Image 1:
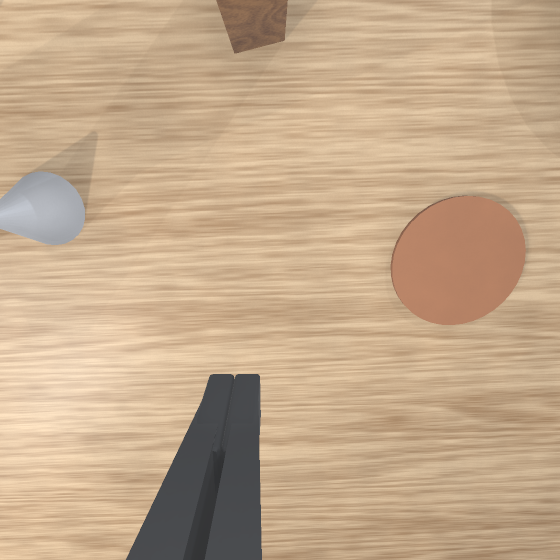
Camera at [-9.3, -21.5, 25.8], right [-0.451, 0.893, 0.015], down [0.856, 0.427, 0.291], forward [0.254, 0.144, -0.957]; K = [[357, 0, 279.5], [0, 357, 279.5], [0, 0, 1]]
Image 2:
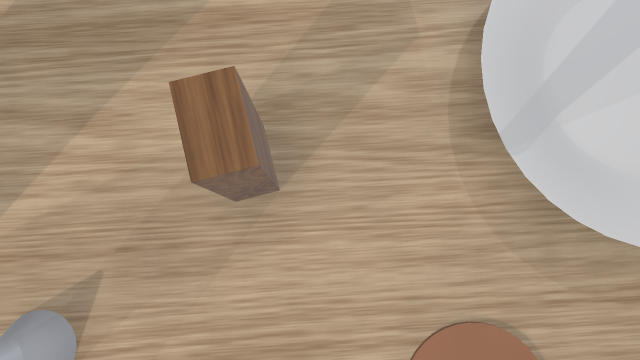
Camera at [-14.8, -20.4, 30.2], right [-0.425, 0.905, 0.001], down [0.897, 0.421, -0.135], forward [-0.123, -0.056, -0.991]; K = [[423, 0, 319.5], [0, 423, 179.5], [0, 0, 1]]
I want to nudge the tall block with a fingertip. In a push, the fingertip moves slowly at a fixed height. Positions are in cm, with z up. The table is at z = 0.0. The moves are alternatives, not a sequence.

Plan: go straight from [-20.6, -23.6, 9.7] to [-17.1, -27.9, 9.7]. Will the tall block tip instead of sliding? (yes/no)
yes

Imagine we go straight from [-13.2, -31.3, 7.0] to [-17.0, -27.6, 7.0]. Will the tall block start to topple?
Yes.
